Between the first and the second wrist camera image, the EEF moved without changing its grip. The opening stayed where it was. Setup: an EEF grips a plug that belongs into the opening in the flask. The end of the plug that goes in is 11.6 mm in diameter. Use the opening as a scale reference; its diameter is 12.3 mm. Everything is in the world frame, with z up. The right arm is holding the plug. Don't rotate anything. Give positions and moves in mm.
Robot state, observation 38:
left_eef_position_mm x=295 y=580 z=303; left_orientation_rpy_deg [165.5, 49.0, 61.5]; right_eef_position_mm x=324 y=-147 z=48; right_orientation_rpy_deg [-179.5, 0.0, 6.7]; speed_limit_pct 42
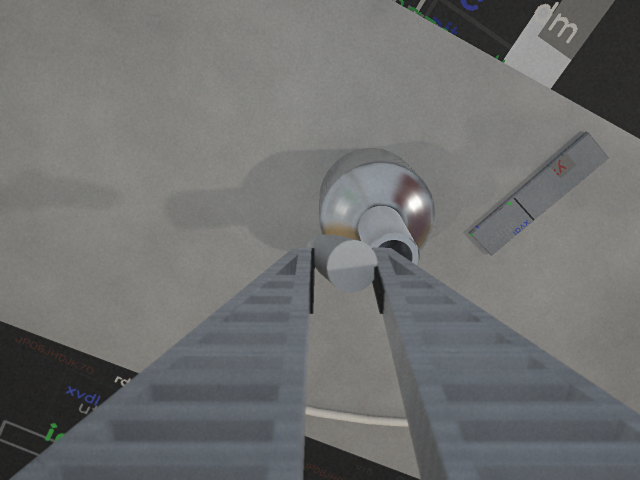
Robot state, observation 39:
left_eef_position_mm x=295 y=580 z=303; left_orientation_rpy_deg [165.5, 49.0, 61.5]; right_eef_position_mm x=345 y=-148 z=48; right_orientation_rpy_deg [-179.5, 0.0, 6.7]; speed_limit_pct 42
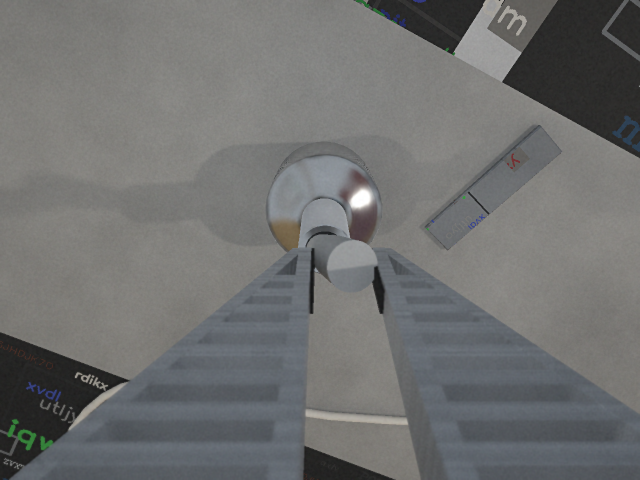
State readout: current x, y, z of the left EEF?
x=295 y=580 z=303

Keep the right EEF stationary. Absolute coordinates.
x=345 y=-148 z=48
